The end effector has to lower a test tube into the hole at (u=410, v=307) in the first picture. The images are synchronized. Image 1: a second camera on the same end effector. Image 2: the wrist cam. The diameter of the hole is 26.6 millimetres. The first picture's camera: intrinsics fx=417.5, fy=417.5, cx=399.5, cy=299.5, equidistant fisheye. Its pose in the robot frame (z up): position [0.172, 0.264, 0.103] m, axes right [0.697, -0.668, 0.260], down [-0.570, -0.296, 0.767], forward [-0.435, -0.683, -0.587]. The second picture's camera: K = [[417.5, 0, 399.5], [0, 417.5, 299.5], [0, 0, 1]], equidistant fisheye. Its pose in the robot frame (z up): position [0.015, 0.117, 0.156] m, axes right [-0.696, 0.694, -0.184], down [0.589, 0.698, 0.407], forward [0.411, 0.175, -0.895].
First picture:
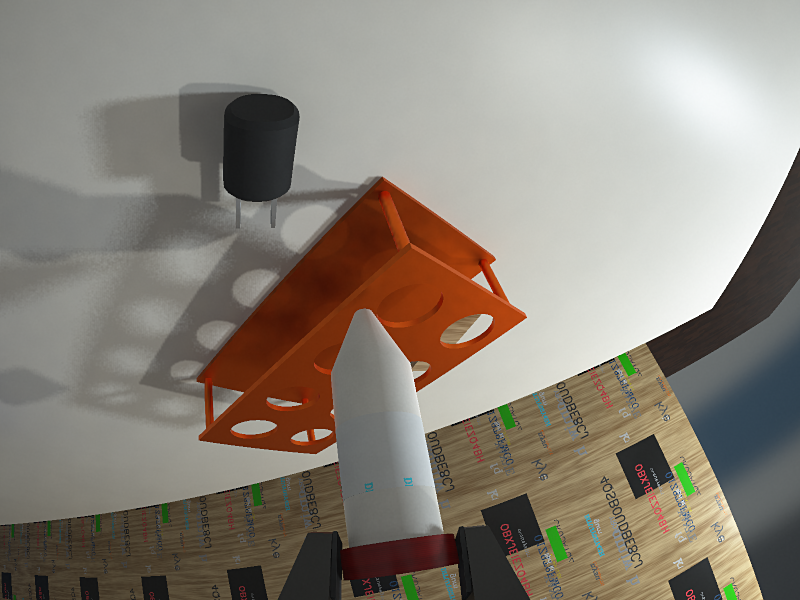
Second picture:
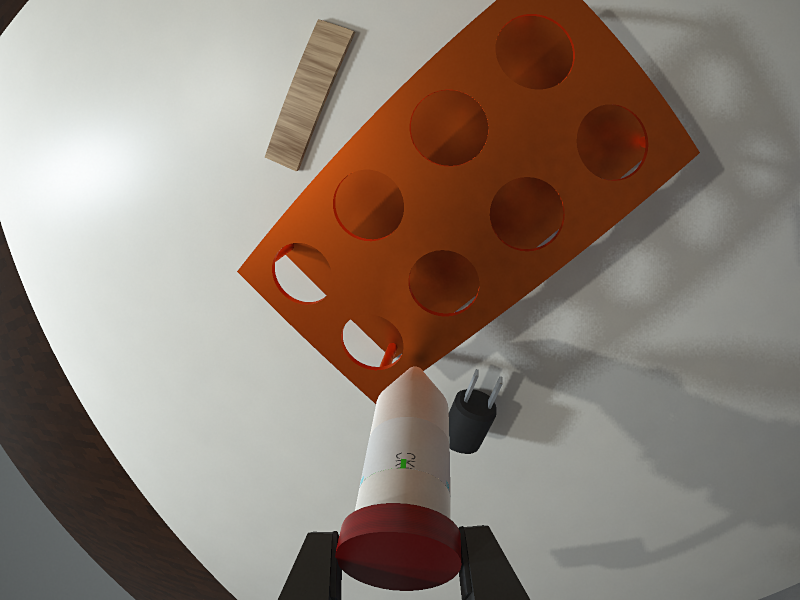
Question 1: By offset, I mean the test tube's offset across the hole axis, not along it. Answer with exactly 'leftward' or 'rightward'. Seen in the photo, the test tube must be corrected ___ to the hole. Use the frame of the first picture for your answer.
rightward
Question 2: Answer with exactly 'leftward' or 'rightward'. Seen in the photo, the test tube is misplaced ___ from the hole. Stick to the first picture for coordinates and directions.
leftward
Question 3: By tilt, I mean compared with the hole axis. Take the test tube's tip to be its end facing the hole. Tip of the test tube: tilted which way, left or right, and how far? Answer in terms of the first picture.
6° to the right
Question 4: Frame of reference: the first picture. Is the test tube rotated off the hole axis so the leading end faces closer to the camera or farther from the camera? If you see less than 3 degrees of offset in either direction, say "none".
none
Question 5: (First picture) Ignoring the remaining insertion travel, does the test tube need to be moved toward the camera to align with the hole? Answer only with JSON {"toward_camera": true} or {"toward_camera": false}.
{"toward_camera": false}
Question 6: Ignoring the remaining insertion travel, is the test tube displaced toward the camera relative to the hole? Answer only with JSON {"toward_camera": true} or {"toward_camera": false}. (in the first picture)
{"toward_camera": true}
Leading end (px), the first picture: [363, 314]
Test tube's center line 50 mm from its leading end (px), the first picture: [382, 452]
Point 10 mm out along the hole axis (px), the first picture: [417, 328]
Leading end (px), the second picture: [415, 373]
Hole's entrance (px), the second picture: [371, 343]
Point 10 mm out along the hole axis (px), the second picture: [365, 356]
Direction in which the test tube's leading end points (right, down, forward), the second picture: [0.08, -0.41, 0.91]
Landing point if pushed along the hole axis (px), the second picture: [417, 366]
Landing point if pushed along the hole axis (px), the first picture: [360, 302]
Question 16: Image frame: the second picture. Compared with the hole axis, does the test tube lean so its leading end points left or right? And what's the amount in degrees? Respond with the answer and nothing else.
Left, 6 degrees
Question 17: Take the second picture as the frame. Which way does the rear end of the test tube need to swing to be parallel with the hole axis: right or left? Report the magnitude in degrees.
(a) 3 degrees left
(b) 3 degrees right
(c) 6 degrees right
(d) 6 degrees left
d
